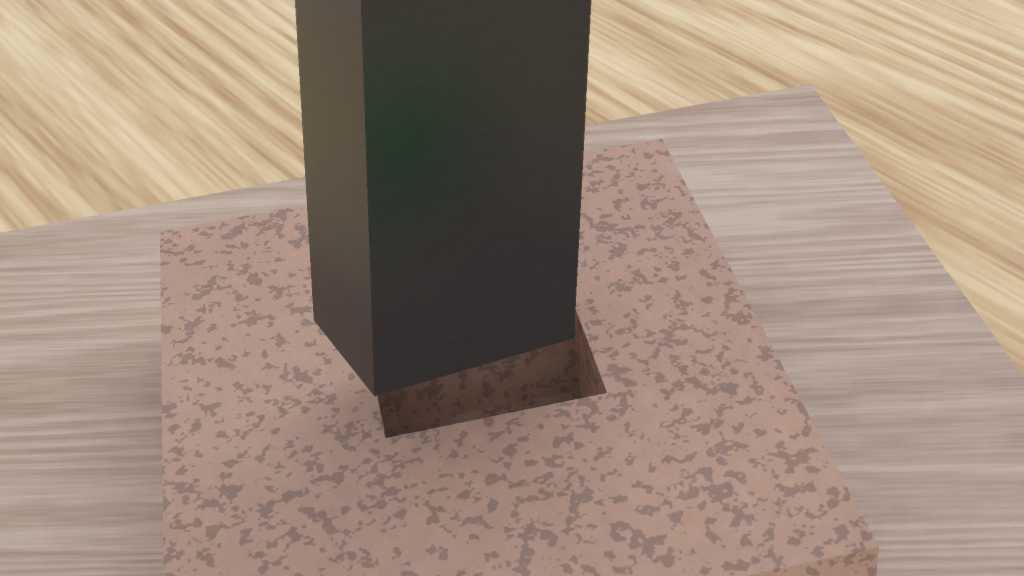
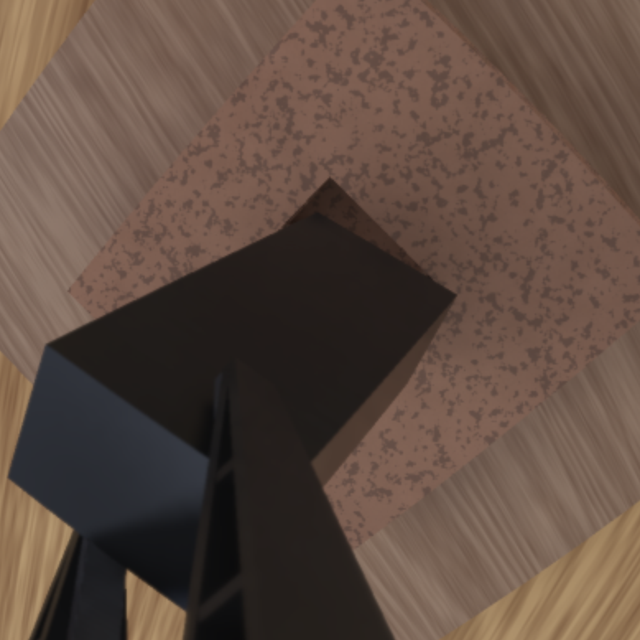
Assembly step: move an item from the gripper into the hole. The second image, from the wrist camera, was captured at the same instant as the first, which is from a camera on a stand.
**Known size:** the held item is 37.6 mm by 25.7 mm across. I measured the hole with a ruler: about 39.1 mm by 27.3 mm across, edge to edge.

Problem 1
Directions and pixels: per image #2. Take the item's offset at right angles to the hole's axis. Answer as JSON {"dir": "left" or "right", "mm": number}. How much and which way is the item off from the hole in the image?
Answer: {"dir": "right", "mm": 5}
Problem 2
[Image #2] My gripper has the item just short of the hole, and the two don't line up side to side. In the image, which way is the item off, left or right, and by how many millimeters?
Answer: Right, 5 mm
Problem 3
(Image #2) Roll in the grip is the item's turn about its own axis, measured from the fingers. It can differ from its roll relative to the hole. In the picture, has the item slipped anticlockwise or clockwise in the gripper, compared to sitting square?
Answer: anticlockwise
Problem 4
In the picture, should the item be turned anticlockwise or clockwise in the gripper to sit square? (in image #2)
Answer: clockwise
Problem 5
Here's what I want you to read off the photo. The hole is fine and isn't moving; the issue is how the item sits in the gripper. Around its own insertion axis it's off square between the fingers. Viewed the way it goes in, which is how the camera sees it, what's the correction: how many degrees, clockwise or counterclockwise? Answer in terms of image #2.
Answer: 16 degrees clockwise
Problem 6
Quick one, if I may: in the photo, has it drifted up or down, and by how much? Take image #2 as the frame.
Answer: Down, 3 mm
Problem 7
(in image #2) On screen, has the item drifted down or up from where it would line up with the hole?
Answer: Down
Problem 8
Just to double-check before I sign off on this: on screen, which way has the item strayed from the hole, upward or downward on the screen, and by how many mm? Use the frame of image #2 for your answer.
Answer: Downward, 3 mm
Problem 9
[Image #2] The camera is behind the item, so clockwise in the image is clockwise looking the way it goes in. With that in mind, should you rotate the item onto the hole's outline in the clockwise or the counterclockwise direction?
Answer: Rotate it in the clockwise direction.
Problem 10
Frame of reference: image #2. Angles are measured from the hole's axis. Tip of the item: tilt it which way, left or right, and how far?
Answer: 9° to the left
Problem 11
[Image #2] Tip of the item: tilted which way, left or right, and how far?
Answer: 9° to the right
